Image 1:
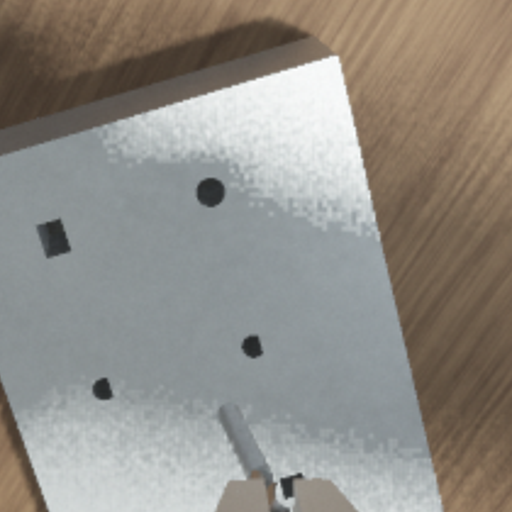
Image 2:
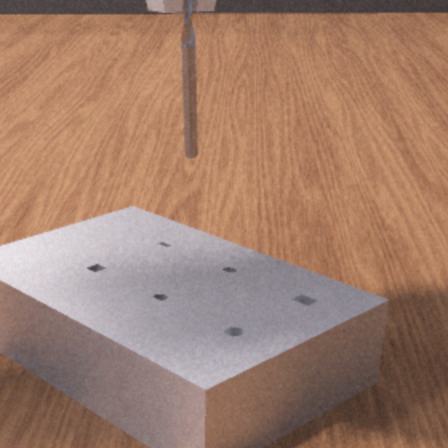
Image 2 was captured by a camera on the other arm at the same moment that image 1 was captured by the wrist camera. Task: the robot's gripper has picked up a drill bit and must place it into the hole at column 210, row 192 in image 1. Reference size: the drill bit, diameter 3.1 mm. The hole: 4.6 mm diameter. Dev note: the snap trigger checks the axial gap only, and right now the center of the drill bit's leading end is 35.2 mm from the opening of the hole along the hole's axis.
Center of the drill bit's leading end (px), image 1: (228, 412)
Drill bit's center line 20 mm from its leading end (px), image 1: (254, 465)
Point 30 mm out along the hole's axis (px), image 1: (226, 244)
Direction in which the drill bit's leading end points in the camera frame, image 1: [-0.13, -0.34, 0.93]
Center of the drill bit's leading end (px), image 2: (191, 156)
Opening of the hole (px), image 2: (234, 331)
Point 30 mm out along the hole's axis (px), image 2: (239, 206)
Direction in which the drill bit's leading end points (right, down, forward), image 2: [0.05, 0.79, 0.61]
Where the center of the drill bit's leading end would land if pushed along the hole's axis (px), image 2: (190, 296)
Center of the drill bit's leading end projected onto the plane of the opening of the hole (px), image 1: (210, 329)

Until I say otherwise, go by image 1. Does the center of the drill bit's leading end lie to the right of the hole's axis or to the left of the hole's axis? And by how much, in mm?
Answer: 5.3 mm left

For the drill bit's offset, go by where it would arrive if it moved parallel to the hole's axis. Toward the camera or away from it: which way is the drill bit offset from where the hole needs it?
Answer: Away

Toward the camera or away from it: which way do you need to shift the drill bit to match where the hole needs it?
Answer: Toward

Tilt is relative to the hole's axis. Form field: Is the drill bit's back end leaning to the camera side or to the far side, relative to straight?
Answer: The back end leans 2° to the camera side.

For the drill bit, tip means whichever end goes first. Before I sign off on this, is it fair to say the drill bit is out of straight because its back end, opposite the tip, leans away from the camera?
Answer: No

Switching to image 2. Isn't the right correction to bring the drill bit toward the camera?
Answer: Yes

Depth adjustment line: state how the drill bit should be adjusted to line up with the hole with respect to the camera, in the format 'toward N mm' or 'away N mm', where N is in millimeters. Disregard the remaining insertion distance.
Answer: toward 19.1 mm
